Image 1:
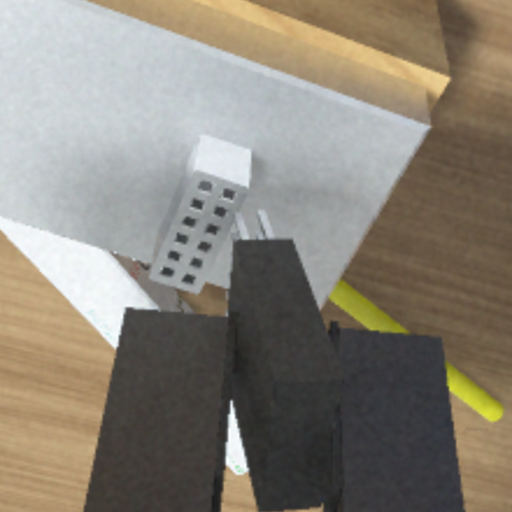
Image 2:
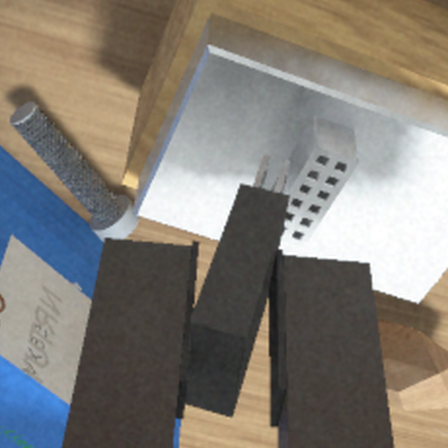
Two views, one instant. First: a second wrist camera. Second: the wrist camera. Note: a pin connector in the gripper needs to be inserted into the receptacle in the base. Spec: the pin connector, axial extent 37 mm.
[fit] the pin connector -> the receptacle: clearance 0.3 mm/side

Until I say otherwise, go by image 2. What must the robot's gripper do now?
Swing the pin connector's back end 13.5 degrees to the right and 3.5 degrees toward the viewer, pivoting on its leading end. Turn it 16.2 degrees clockwise, as seen from its back end. Move the pin connector 6.8 mm to the right and 3.6 mm away from the viewer. Then push it straight in.
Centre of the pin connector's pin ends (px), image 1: [244, 264]
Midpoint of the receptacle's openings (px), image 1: [197, 235]
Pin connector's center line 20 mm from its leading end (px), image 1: [271, 354]
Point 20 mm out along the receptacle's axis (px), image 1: [183, 331]
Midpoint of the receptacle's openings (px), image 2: [309, 199]
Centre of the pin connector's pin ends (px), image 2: [270, 196]
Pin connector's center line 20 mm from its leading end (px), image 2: [241, 283]
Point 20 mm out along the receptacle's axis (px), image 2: [314, 281]
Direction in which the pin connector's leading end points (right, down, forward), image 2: [0.27, -0.68, 0.68]
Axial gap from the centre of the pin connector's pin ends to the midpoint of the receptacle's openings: 2.8 mm
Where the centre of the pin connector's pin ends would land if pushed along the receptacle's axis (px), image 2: [270, 185]
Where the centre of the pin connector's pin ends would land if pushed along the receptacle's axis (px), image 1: [245, 252]
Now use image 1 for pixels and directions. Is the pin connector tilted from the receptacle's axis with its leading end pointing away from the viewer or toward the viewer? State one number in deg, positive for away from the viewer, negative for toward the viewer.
6.0
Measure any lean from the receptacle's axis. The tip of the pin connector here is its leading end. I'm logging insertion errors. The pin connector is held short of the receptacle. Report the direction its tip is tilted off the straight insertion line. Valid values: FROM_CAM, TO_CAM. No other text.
FROM_CAM
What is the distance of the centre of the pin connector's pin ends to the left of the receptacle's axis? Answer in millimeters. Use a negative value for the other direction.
-7.4
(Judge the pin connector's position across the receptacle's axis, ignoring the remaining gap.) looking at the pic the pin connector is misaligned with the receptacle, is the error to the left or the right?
to the right
